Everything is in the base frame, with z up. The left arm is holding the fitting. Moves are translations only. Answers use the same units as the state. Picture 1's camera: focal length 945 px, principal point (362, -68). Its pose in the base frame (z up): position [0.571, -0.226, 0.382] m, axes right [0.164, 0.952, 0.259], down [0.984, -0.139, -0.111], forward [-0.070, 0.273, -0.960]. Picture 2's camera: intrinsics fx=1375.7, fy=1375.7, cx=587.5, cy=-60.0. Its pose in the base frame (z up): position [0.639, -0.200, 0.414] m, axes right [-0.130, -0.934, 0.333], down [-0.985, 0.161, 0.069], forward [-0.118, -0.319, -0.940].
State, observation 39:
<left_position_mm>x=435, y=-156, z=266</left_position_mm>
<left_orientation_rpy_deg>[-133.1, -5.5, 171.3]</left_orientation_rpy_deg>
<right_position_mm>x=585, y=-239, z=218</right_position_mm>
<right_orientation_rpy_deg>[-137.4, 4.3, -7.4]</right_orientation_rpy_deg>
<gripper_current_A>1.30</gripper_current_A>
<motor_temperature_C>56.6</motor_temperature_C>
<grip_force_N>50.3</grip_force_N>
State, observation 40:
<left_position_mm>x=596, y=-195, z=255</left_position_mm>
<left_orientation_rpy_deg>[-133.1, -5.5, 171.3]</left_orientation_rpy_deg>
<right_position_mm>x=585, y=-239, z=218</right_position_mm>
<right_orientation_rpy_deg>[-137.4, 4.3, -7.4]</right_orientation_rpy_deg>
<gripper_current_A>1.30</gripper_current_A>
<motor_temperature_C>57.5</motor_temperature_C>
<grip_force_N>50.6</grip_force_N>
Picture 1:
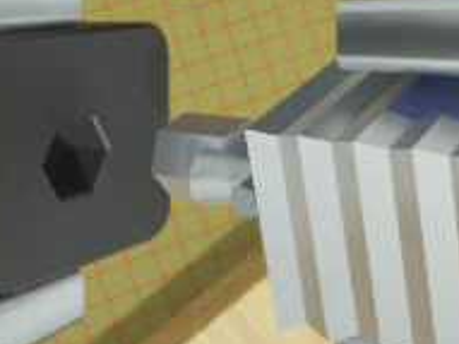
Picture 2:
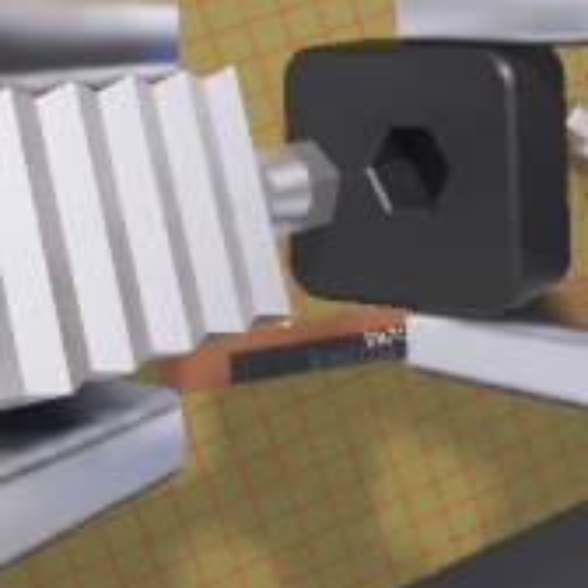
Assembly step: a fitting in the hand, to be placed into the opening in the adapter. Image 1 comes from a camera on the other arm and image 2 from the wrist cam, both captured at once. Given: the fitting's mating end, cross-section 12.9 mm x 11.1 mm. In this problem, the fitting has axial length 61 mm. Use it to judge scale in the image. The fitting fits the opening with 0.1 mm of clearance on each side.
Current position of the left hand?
x=596, y=-195, z=255
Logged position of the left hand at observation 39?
x=435, y=-156, z=266
